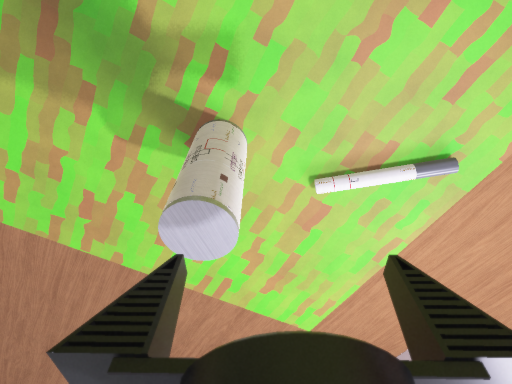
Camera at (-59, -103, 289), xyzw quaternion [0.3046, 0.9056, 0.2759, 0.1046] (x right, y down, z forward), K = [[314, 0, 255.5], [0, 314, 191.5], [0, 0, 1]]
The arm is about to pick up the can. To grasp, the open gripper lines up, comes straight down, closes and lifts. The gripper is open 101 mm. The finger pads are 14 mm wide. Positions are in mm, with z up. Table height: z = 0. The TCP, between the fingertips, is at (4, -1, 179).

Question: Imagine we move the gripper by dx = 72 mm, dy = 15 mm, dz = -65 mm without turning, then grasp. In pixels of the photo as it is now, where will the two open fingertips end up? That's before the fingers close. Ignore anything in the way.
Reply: (150, 249) and (279, 249)

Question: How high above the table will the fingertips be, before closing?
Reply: 114 mm

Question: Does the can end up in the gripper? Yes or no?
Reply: No

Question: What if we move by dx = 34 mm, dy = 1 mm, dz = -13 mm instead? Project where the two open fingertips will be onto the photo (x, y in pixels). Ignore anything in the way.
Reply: (149, 272) and (323, 273)

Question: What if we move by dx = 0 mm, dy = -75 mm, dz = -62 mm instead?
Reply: (115, 108) and (293, 106)
